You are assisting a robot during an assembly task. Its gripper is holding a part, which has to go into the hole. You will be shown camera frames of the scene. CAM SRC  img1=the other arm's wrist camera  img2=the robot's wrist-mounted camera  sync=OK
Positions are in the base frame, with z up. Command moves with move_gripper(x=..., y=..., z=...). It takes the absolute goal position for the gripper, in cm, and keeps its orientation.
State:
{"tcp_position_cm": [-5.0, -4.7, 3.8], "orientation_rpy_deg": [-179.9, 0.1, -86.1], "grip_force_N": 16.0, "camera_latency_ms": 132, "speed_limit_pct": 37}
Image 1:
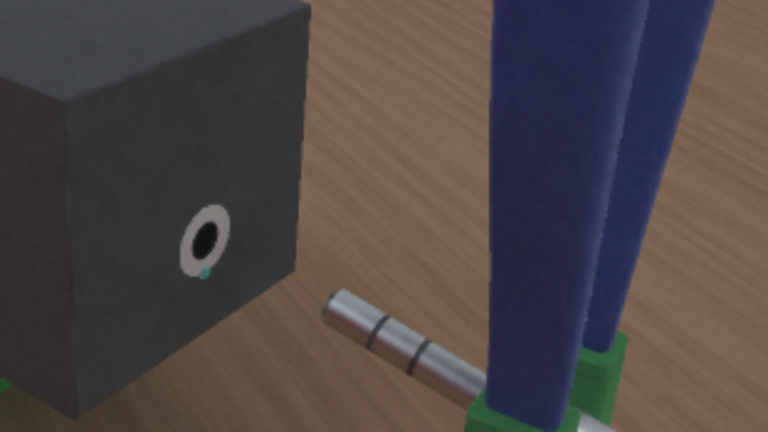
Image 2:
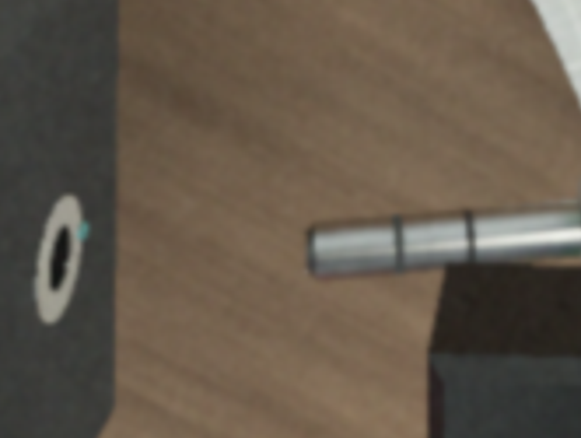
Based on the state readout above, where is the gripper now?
[-5.0, -4.7, 3.8]
